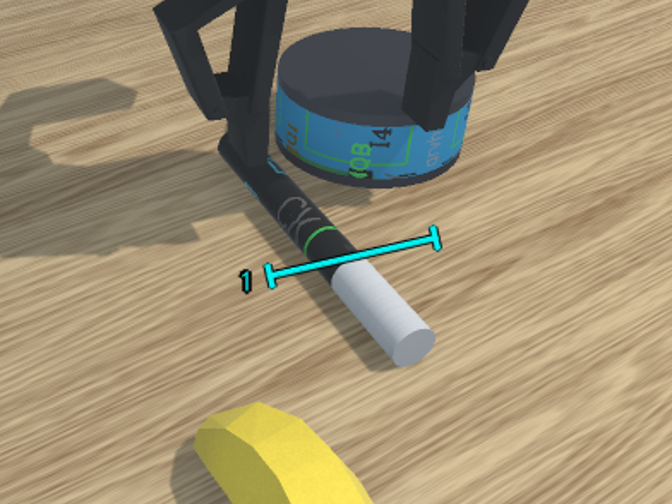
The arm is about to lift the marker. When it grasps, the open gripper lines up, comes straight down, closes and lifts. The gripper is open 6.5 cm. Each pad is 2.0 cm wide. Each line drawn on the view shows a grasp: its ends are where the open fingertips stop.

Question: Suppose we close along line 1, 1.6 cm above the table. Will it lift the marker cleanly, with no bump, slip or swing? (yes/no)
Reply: no
